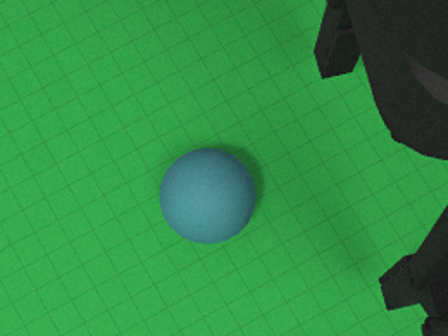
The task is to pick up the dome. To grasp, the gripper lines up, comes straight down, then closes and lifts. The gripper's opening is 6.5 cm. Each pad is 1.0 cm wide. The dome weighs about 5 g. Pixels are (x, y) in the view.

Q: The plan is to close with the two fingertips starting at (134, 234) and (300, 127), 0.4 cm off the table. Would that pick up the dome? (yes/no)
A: yes
